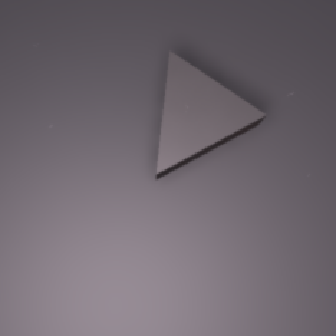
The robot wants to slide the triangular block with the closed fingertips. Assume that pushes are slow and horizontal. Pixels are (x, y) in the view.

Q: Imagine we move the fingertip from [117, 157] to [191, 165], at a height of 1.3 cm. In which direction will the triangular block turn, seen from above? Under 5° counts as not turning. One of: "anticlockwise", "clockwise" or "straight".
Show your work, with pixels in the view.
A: In the view, it goes mostly right.
The center of mass is at [195, 118].
The push's line passes below the center of mass.
Pushing right, below the center of mass, turns it counterclockwise.
Answer: anticlockwise
